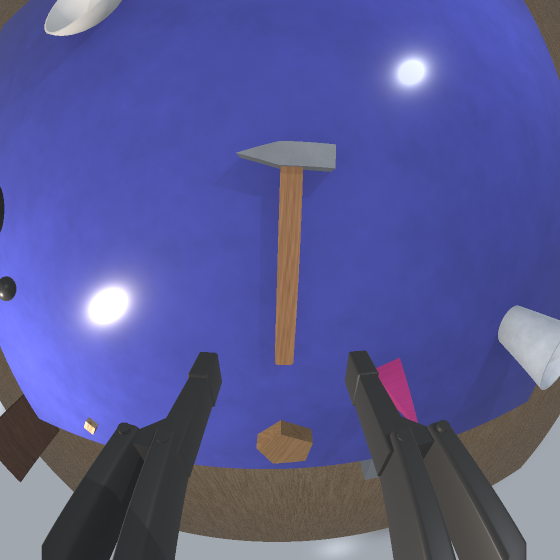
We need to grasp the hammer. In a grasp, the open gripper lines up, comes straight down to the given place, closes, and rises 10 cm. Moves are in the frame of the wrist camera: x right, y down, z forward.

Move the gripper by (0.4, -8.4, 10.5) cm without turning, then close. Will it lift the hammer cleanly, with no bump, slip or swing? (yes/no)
yes
